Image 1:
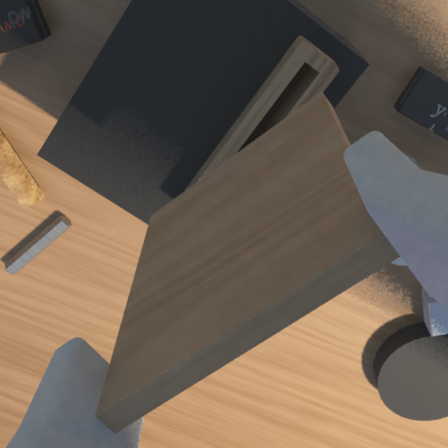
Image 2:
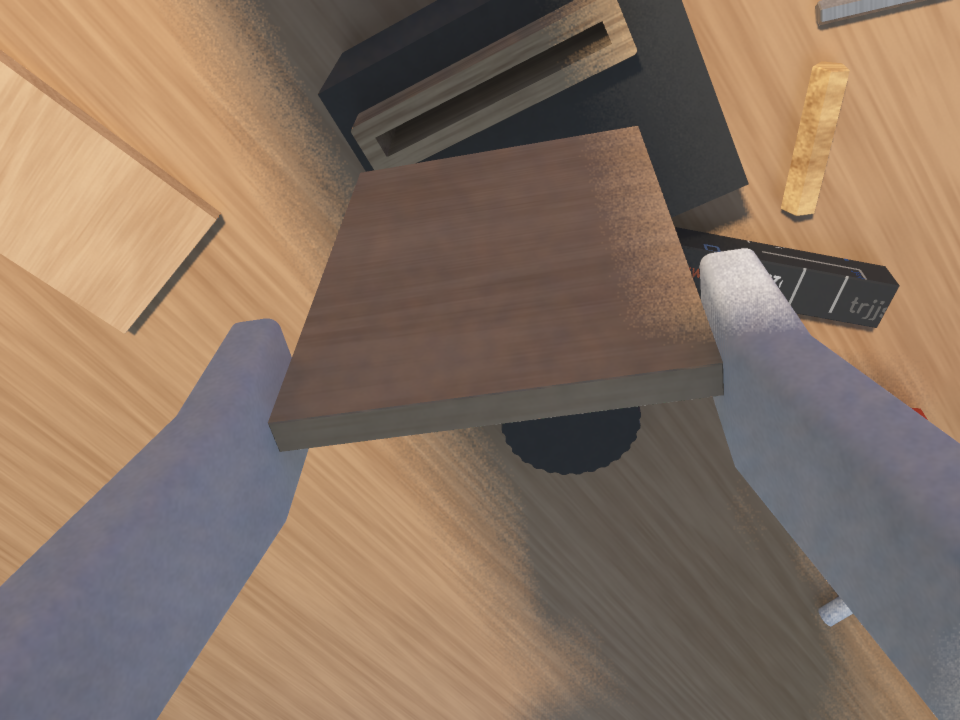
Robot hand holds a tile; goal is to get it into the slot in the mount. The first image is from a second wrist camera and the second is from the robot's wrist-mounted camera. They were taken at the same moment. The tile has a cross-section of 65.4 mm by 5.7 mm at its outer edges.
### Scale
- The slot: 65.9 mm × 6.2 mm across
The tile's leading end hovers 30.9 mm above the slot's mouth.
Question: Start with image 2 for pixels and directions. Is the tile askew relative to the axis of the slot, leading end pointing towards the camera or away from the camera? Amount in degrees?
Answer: 0 degrees
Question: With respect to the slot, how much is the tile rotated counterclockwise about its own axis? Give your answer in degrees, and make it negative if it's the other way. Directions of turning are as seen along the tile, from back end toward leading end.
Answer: -17
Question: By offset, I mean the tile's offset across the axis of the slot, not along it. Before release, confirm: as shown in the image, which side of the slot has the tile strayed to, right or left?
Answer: Right
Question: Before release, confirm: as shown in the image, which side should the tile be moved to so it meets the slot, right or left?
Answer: Left
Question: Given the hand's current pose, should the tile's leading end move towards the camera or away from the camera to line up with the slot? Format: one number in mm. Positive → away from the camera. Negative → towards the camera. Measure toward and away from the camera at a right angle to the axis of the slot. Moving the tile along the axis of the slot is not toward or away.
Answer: -6.1
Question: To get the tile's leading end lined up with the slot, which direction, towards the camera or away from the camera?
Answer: towards
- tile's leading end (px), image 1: (238, 163)
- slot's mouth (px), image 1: (253, 144)
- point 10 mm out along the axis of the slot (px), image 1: (254, 154)
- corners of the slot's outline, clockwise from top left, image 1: (305, 61), (319, 72), (207, 219), (193, 210)
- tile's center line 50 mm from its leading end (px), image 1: (238, 234)
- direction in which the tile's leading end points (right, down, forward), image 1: [0.00, -0.46, 0.89]
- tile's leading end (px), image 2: (498, 160)
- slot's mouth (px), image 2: (489, 92)
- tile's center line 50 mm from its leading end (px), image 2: (495, 262)
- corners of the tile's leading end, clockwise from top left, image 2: (360, 172), (637, 125), (639, 149), (366, 194)
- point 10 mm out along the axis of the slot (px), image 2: (488, 105)
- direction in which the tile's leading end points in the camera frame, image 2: [0.03, -0.57, 0.82]
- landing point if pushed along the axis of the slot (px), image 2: (500, 116)
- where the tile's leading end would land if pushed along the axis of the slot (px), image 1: (237, 133)
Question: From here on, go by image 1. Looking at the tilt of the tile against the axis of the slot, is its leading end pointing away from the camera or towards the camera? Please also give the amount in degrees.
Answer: 0 degrees
